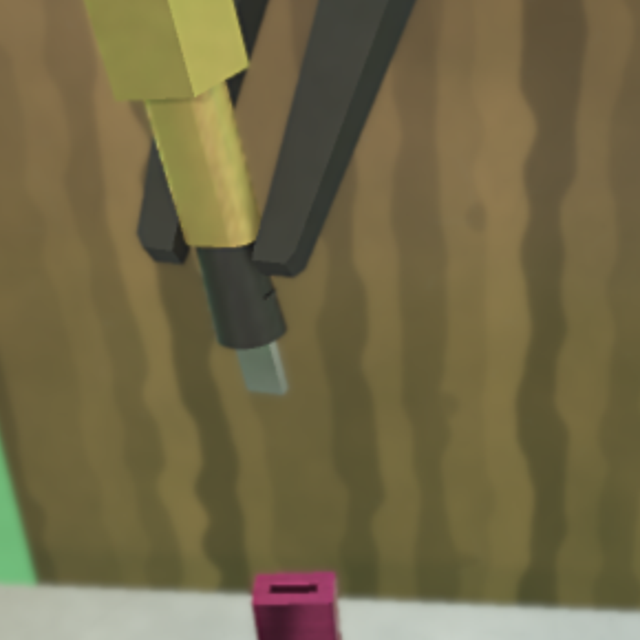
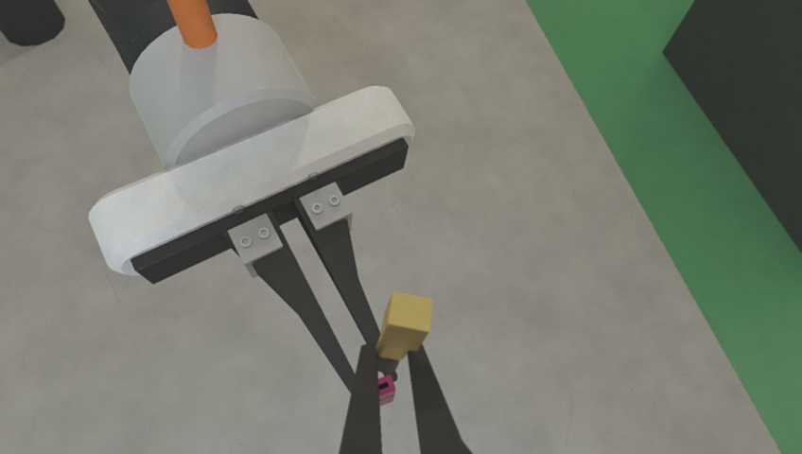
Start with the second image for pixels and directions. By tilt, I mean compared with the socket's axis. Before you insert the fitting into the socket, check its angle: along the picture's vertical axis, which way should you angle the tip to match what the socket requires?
Up
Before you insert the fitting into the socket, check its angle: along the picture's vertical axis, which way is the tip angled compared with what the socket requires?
Down
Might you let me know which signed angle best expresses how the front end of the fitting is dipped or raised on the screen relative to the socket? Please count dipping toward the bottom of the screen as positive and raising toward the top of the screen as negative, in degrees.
+3°
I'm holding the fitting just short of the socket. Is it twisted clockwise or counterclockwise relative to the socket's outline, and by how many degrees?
Clockwise, 30 degrees.
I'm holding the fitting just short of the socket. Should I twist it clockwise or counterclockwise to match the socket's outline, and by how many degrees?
Counterclockwise, 30 degrees.
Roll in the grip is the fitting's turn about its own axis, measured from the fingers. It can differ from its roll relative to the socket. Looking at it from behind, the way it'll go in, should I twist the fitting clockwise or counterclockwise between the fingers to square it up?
counterclockwise
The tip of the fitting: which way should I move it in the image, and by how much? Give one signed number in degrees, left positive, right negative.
-7°
